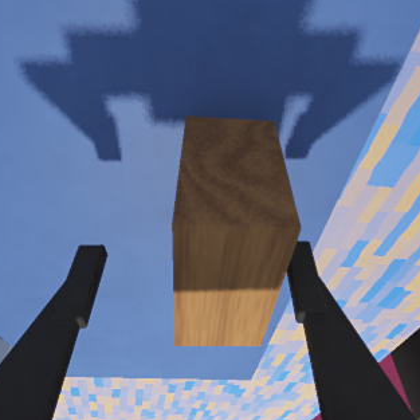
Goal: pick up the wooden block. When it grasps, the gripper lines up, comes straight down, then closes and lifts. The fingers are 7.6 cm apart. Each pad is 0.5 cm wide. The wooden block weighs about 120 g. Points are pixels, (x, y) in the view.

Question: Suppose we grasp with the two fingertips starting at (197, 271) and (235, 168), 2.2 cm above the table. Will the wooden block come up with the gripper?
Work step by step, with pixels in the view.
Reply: Way in: a finger hits the wooden block at (259, 226).
Answer: No.
